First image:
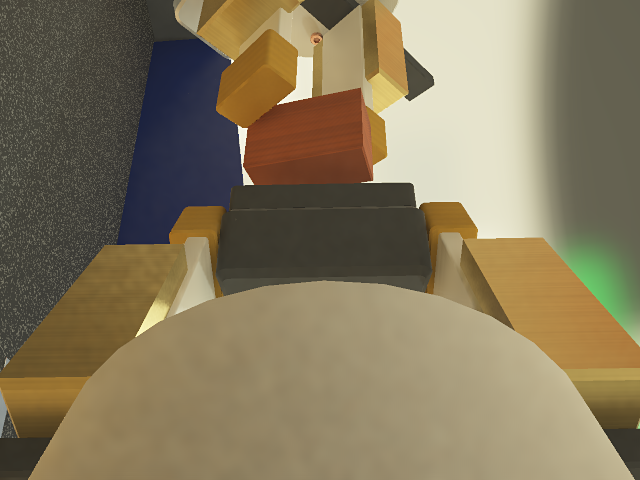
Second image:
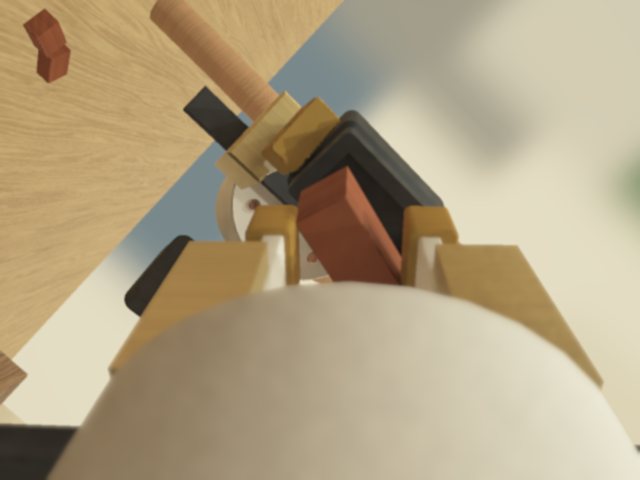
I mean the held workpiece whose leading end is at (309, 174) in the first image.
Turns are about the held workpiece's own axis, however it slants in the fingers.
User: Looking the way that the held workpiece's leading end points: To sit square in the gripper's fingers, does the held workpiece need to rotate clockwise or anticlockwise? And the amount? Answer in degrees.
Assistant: Clockwise, 29.9°
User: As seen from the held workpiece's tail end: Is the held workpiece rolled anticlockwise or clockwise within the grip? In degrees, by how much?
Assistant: Anticlockwise, 29.9°
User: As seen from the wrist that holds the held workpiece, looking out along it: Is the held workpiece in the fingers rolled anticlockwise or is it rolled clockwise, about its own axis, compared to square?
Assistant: Anticlockwise
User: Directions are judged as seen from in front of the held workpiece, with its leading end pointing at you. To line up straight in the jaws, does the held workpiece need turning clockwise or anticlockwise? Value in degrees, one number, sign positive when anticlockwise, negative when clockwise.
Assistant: 29.9
